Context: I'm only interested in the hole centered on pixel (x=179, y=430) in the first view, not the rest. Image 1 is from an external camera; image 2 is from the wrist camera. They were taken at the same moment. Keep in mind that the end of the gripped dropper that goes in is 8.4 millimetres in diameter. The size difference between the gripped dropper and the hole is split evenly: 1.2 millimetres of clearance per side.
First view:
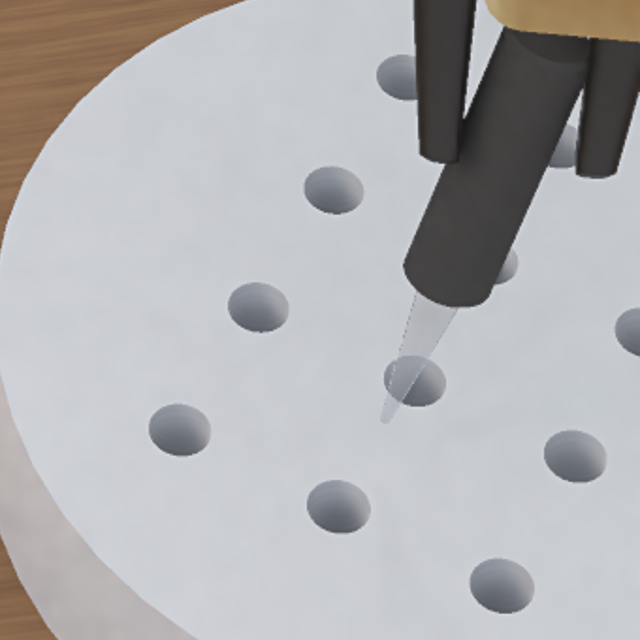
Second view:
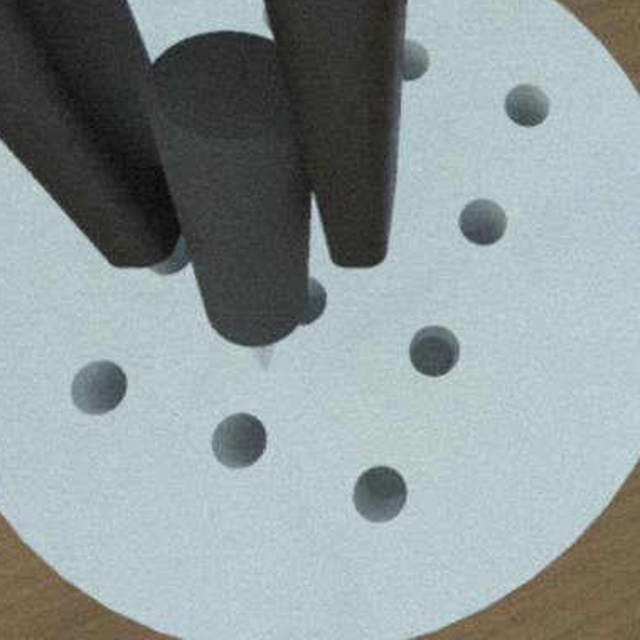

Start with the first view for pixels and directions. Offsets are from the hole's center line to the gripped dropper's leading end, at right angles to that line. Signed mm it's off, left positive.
-33.2 mm
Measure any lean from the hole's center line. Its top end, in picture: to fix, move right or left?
left
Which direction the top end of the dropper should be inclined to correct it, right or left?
It should be inclined to the left.
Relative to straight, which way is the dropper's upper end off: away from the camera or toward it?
Its upper end is off away from the camera.
